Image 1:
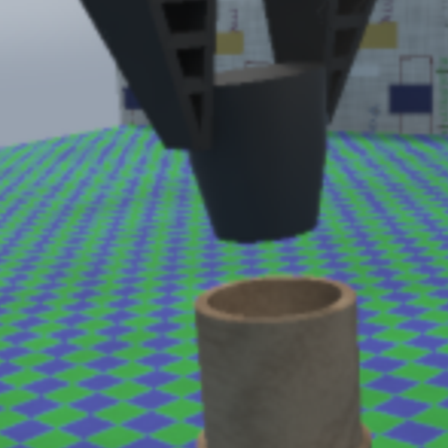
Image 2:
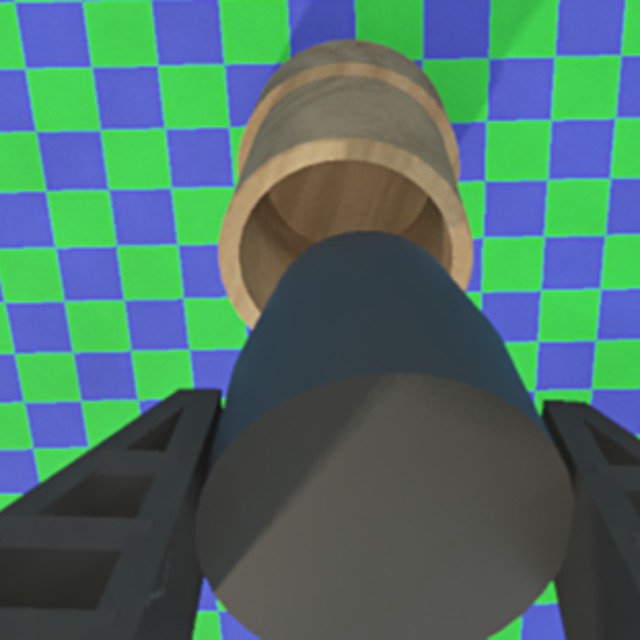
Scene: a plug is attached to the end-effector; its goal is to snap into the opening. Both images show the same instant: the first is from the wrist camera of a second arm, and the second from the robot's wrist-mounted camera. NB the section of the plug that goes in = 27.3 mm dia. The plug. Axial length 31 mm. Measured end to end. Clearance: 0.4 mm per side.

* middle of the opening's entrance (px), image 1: (274, 296)
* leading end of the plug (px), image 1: (266, 228)
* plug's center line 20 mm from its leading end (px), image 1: (255, 130)
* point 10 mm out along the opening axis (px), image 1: (271, 249)
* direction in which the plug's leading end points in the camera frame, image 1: [0.13, 0.95, 0.29]
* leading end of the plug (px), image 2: (363, 313)
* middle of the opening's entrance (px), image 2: (346, 259)
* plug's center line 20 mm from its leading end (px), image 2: (376, 435)
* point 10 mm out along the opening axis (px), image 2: (344, 299)
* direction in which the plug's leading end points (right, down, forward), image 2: [-0.06, -0.34, 0.94]
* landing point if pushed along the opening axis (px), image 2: (363, 253)
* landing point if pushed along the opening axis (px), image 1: (270, 299)
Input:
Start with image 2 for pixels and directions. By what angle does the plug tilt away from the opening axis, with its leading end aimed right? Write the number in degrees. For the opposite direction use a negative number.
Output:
-3
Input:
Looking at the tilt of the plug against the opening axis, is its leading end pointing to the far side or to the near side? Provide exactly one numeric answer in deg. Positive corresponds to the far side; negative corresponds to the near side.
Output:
-1
